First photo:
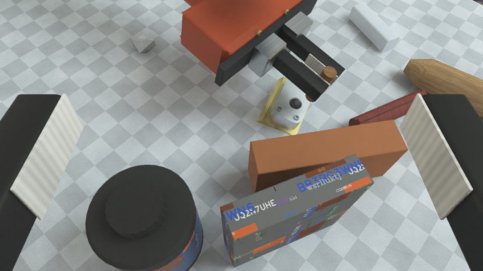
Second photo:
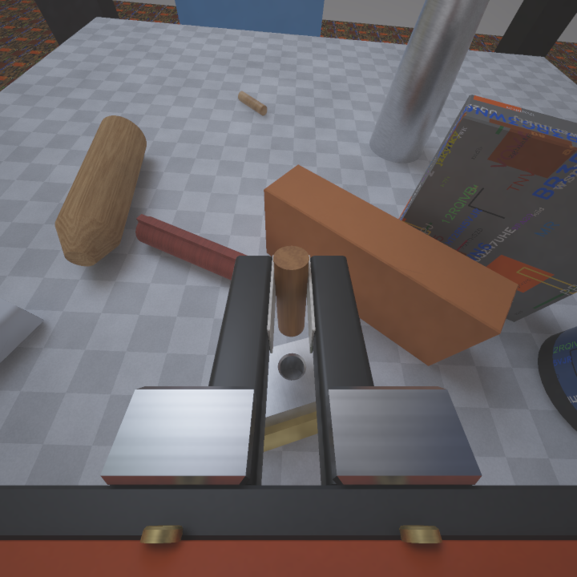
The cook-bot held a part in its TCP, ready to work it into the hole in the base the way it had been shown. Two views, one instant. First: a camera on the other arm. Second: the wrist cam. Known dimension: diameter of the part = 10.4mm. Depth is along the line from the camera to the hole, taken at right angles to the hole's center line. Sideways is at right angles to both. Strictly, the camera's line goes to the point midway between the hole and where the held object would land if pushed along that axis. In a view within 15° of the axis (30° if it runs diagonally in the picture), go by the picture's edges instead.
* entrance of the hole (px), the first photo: (295, 103)
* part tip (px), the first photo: (311, 96)
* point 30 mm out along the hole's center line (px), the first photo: (308, 84)
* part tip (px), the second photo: (291, 325)
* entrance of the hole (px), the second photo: (292, 366)
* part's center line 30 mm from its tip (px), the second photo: (291, 270)
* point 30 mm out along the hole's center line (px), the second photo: (292, 328)
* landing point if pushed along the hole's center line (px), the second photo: (291, 349)
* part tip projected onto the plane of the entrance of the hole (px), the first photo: (302, 108)
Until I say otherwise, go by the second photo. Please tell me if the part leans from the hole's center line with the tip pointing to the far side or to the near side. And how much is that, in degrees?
0 deg
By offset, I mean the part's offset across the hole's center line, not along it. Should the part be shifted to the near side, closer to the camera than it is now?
Yes
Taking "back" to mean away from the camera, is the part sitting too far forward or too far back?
too far back
